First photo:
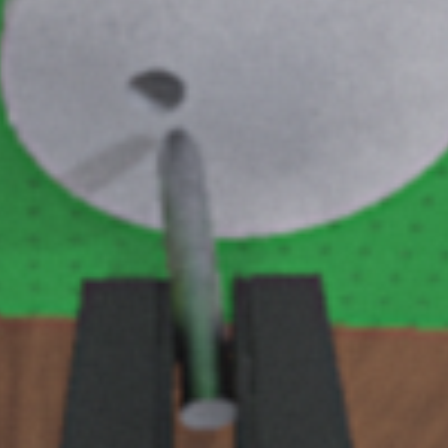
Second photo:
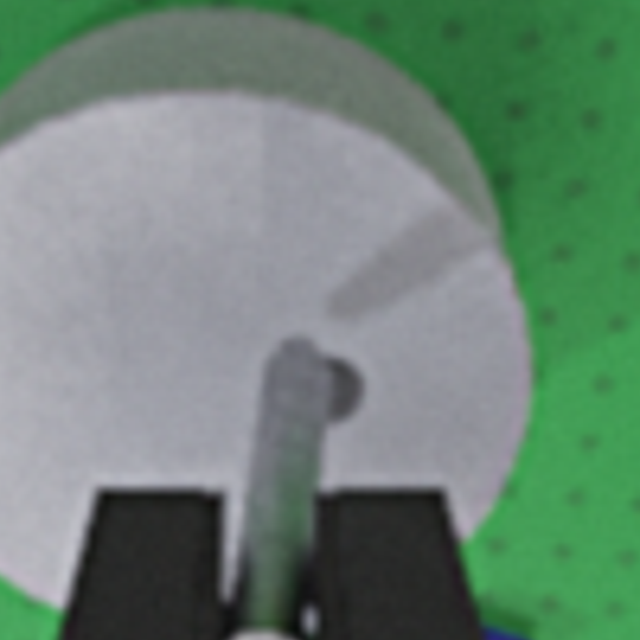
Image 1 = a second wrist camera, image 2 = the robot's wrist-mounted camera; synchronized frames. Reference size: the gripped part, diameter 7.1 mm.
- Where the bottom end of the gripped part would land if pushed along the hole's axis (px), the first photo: [176, 123]
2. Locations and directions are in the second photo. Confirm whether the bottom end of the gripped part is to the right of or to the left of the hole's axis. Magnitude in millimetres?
Left, 2.9 mm
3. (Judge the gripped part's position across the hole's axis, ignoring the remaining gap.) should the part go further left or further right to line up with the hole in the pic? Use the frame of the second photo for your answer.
further right
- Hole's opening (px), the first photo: [155, 92]
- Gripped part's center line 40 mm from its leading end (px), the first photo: [202, 356]
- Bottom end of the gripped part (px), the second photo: [298, 353]
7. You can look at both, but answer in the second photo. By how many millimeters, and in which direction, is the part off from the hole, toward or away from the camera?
6.9 mm toward the camera
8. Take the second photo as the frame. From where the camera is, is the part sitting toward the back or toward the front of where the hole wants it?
front
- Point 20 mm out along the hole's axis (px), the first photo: [157, 191]
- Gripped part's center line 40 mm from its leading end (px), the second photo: [271, 597]
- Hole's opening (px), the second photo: [324, 390]
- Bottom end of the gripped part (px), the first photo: [177, 138]
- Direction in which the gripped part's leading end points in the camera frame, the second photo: [0.08, -0.42, 0.90]
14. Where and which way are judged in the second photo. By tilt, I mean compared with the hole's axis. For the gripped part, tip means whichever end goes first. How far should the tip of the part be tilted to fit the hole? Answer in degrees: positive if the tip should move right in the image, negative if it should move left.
-3°
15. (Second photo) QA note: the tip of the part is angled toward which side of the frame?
Right
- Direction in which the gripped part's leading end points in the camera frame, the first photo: [-0.08, -0.77, 0.64]
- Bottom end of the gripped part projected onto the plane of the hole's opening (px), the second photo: [298, 338]
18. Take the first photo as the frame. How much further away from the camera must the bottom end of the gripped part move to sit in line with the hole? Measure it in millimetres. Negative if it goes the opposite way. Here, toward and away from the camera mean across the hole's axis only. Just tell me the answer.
-6.8
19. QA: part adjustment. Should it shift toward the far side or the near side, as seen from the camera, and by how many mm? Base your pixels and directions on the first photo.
Near side, 6.8 mm
